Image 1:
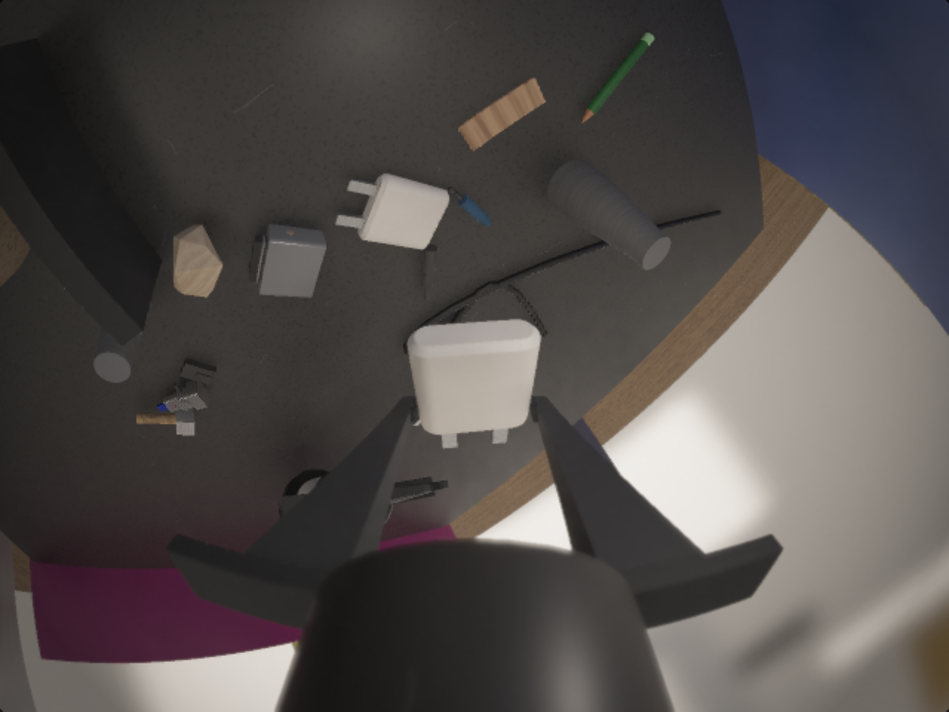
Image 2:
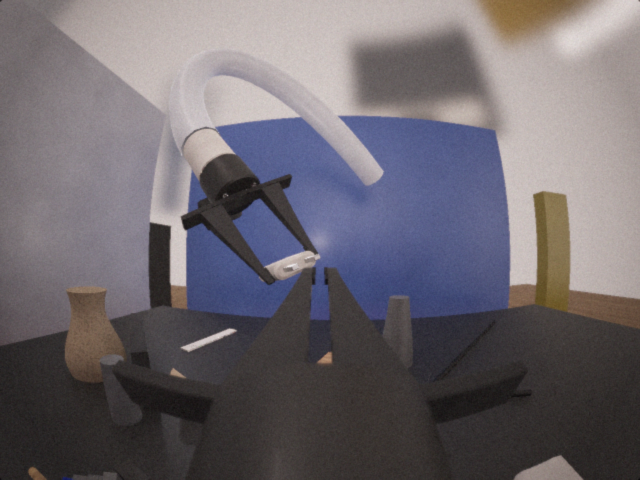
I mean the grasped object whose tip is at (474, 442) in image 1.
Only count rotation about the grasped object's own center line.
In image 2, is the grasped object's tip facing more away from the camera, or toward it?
Toward
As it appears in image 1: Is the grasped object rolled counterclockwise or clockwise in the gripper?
Counterclockwise
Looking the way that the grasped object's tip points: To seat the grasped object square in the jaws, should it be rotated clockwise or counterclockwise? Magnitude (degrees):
7° clockwise
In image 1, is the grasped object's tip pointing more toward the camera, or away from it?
Away
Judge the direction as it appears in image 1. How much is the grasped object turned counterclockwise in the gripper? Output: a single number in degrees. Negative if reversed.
7
